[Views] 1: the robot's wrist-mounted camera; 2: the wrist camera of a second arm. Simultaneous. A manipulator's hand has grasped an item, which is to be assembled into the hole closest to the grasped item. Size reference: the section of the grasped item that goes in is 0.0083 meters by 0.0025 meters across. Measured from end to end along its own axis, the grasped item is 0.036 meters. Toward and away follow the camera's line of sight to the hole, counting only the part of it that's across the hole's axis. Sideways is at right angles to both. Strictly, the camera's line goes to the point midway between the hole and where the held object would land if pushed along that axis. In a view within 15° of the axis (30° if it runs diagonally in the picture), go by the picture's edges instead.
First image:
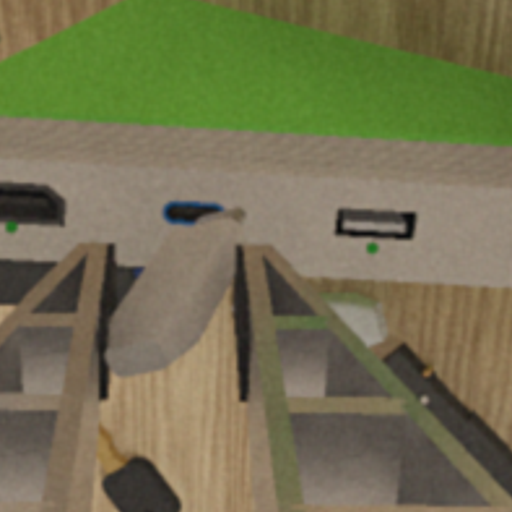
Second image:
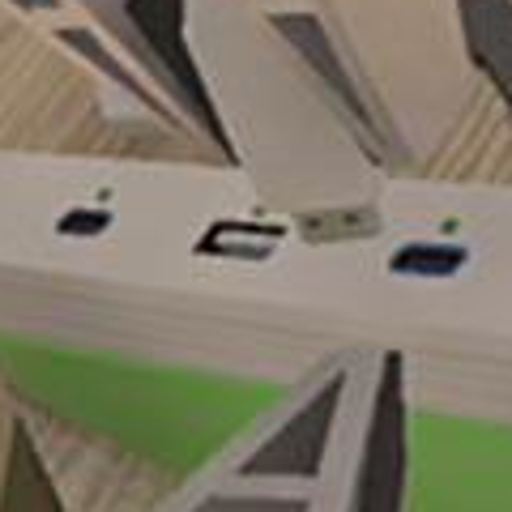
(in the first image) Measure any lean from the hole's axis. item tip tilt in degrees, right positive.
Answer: 18.7
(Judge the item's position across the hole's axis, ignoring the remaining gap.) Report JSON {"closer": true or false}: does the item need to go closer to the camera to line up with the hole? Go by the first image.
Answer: {"closer": false}
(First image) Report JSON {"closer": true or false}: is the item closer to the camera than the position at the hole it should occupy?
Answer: {"closer": true}
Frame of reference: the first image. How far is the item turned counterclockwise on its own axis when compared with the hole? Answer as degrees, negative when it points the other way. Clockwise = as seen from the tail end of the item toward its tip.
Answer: 29.0
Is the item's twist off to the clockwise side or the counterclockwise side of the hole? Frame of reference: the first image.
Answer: counterclockwise
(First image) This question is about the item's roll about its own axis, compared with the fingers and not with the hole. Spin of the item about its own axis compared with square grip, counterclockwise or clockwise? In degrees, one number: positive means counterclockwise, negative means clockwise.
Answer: 25.7
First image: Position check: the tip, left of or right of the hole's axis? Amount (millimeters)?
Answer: 4 mm right
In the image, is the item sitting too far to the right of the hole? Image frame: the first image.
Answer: Yes
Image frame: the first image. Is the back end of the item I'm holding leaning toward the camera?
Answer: Yes.
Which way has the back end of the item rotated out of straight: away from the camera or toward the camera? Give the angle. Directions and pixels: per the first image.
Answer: Toward the camera, 2.2°
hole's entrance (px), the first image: (194, 213)
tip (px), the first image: (222, 218)
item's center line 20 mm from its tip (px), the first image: (178, 289)
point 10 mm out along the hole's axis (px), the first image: (195, 248)
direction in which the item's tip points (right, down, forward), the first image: [0.33, -0.34, 0.88]
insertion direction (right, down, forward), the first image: [0.01, -0.38, 0.93]
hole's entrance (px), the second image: (427, 259)
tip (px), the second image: (343, 233)
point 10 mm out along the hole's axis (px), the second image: (376, 187)
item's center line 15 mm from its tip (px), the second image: (299, 128)
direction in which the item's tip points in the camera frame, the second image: [0.18, 0.71, 0.69]
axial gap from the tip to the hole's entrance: 7 mm
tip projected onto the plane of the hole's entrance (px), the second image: (380, 284)
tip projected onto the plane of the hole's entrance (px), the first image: (220, 194)
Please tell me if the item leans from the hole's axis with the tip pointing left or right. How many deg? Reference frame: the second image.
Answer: 9.6° left
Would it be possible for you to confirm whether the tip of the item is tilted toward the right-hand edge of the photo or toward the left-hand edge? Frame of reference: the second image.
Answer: It is tilted toward the left-hand edge.
